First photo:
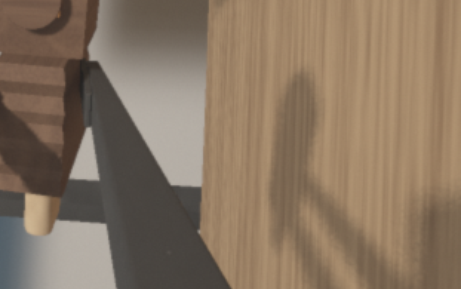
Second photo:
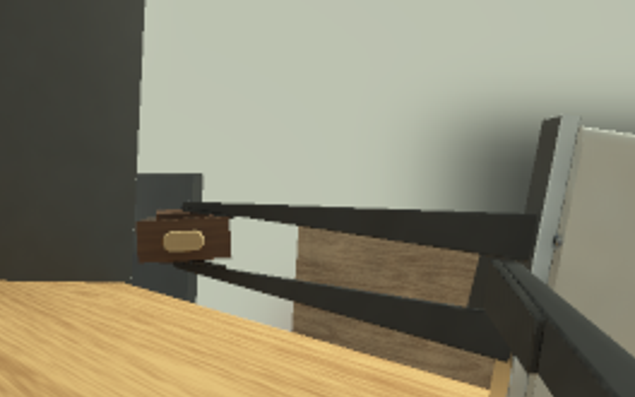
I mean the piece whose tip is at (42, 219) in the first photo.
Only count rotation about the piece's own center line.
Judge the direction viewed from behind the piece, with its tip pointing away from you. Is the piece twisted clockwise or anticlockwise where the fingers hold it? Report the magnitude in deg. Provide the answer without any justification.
clockwise, 12°
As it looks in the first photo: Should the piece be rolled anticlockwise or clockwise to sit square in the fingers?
anticlockwise
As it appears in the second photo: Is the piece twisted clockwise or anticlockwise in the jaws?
anticlockwise
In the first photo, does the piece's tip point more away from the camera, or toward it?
away
